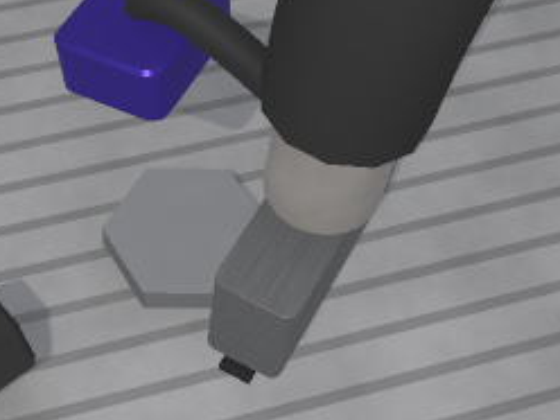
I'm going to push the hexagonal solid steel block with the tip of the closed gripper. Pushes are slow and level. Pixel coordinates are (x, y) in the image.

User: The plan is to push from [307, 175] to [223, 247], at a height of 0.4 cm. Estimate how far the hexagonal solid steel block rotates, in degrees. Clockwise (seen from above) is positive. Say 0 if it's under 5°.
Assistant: 21
